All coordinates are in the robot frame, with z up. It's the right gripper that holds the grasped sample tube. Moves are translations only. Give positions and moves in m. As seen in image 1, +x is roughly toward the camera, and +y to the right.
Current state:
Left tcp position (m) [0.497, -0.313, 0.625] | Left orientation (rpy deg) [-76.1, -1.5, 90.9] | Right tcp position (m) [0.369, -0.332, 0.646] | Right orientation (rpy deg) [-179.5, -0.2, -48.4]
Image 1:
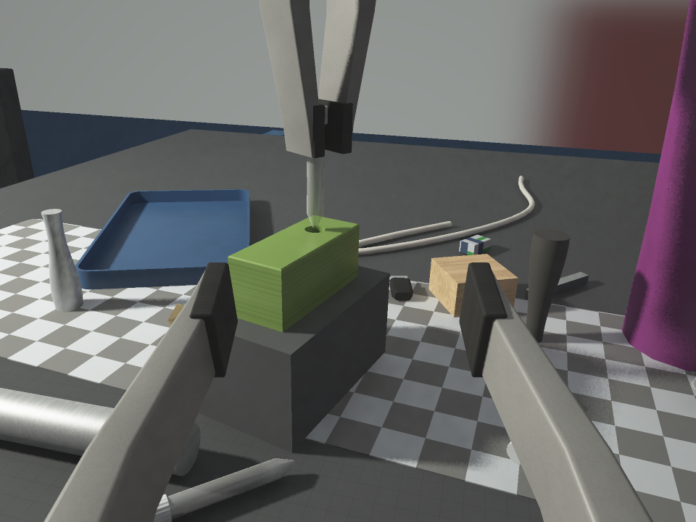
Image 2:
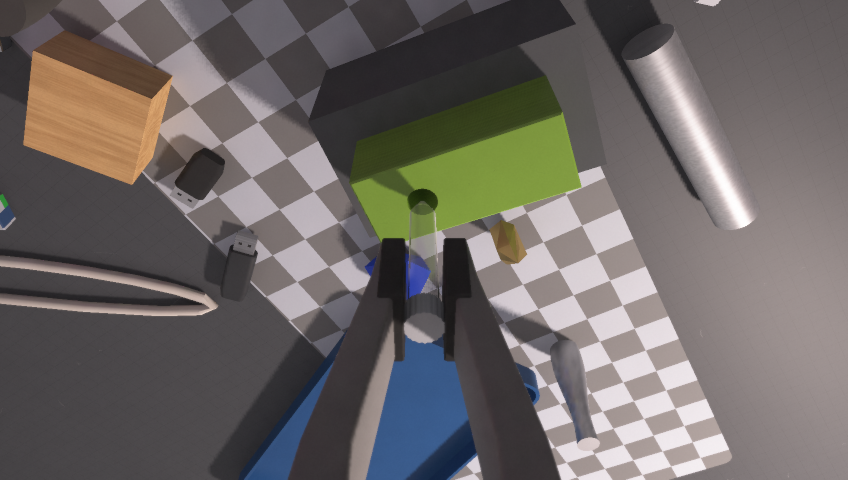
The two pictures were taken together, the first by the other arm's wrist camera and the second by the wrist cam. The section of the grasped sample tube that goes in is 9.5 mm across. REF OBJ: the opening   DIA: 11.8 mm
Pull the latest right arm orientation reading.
[-179.5, -0.2, -48.4]
